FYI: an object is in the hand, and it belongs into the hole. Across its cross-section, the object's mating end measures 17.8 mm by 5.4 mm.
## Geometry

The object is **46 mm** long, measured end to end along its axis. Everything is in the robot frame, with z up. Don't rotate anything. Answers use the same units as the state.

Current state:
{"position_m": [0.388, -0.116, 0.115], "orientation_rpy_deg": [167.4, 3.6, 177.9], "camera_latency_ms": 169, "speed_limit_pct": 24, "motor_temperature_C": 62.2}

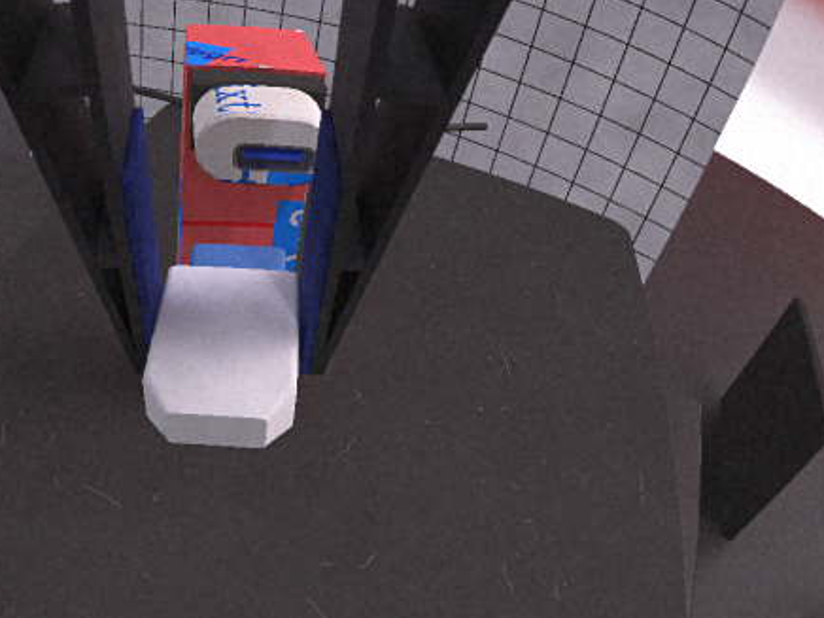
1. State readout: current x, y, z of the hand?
[0.388, -0.116, 0.115]
